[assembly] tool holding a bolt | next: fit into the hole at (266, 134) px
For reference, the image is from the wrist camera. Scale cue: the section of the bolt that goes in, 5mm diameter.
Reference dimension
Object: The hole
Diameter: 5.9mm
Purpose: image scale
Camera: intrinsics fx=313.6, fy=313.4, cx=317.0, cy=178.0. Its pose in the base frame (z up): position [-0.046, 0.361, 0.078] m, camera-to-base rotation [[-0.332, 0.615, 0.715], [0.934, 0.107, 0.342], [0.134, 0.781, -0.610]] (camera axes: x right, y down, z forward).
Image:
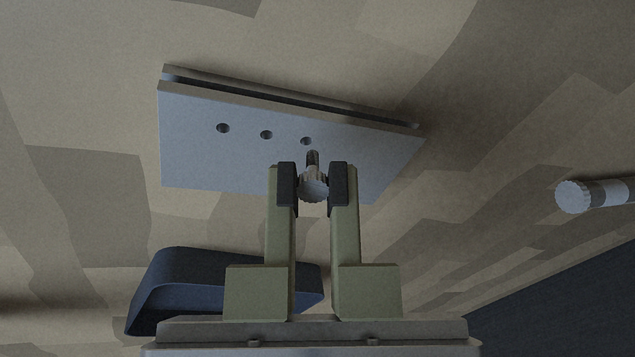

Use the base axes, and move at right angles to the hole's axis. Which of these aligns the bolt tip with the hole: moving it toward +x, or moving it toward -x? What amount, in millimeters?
+x, 13.8 mm
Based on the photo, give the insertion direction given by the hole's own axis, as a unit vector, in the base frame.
[0.00, 0.00, -1.00]
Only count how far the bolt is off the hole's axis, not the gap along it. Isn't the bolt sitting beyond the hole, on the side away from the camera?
No
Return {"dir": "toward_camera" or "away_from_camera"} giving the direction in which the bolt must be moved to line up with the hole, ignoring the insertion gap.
{"dir": "away_from_camera"}
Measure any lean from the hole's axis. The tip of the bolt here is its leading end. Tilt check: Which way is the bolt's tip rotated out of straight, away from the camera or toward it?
The tip is rotated 9° away from the camera.
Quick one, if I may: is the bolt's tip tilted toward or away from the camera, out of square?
Away
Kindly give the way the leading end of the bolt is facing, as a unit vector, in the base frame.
[0.11, 0.16, -0.98]
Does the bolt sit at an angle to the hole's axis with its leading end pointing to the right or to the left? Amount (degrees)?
right, 7 degrees
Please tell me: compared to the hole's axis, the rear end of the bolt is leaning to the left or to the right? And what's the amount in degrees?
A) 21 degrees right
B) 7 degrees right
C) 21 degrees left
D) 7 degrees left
D
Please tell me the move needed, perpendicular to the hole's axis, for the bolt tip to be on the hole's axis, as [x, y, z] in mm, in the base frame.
[13.8, -14.7, 0.0]
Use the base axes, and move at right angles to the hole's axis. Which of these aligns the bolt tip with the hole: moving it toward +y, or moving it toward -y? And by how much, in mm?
-y, 14.7 mm
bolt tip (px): (312, 154)
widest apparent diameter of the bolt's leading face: 12 px
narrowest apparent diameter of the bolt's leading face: 9 px
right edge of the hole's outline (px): (273, 134)
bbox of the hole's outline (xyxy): [260, 130, 273, 139]
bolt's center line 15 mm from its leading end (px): (312, 179)
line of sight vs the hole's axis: 44 degrees
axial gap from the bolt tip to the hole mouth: 21.9 mm
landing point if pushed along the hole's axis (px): (306, 117)
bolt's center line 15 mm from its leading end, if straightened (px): (317, 183)
